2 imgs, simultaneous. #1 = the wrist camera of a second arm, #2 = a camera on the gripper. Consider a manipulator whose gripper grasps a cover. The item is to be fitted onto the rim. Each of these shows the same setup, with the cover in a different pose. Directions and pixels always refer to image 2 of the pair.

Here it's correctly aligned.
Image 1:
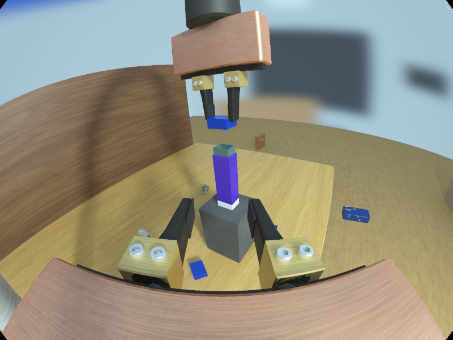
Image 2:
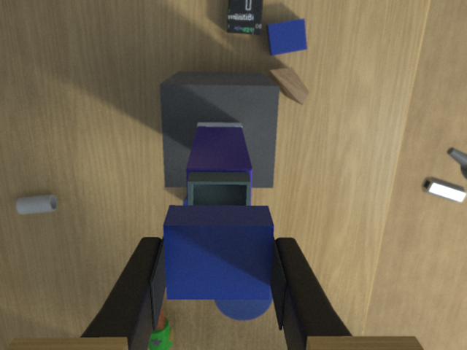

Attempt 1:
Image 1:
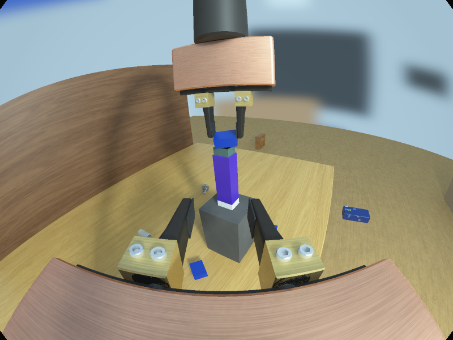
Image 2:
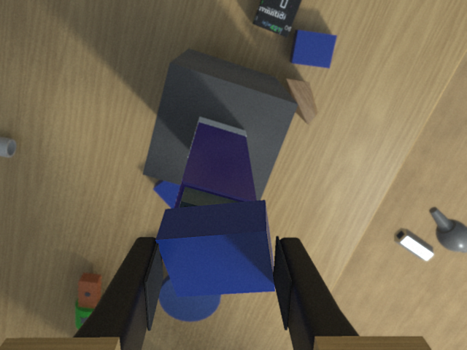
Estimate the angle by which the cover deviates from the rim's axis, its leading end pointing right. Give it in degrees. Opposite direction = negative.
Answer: 3
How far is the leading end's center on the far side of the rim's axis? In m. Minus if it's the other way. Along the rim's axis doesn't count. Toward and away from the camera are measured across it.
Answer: -0.0027
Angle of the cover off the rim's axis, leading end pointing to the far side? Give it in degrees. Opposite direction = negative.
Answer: -12
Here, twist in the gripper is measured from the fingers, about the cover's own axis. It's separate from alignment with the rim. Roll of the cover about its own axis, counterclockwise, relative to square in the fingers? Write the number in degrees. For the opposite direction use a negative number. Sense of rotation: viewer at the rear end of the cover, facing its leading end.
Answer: 11
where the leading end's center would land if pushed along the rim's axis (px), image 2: (221, 227)
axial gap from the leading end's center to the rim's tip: 0.0033 m

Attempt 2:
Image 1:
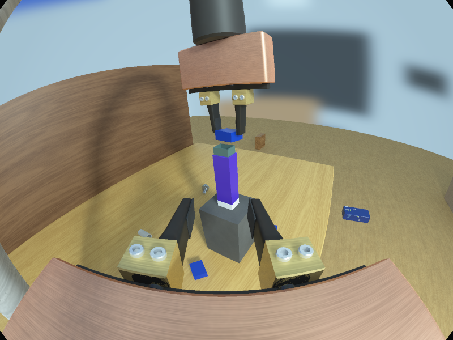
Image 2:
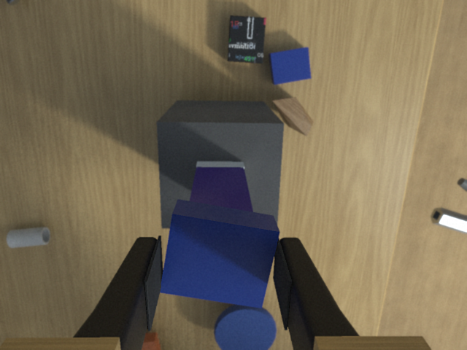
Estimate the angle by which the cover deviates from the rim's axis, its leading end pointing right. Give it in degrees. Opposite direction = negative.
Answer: 0
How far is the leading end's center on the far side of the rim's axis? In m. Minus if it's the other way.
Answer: -0.0130
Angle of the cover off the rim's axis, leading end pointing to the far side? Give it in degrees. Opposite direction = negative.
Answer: 4
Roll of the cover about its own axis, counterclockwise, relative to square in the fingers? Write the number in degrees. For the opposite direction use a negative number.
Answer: -10
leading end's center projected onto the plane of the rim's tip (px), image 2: (219, 234)
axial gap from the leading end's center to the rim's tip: 0.0050 m

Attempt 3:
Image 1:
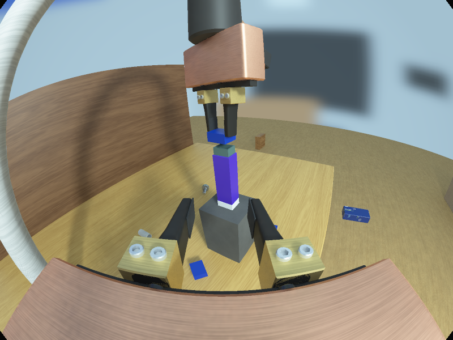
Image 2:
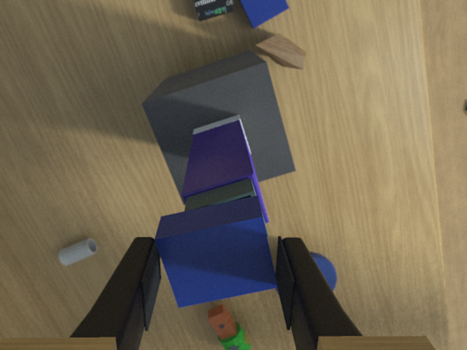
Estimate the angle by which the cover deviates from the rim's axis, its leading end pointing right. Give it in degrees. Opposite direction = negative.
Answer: 0
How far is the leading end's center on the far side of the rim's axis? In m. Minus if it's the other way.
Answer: 0.0004
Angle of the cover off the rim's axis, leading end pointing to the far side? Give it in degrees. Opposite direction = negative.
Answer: 0
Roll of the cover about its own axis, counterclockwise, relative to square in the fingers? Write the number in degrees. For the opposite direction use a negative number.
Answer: 14
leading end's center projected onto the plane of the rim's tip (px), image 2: (218, 226)
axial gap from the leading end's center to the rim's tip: 0.0071 m

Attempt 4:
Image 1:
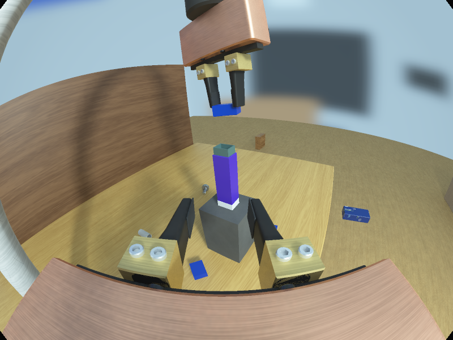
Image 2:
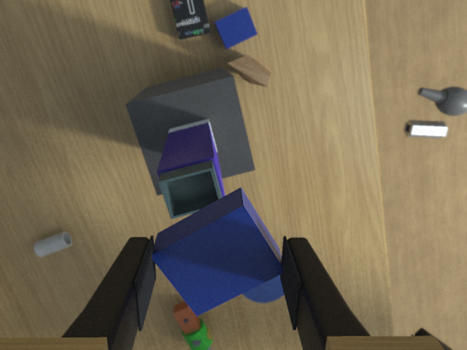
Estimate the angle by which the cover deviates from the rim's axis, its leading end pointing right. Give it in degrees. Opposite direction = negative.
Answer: 4
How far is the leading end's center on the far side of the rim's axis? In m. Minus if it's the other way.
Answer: -0.0020
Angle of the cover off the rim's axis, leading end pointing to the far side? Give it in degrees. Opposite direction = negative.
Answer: -1
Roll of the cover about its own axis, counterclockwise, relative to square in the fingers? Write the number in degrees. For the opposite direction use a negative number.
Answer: 32
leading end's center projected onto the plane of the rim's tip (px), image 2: (213, 188)
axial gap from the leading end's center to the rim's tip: 0.0399 m
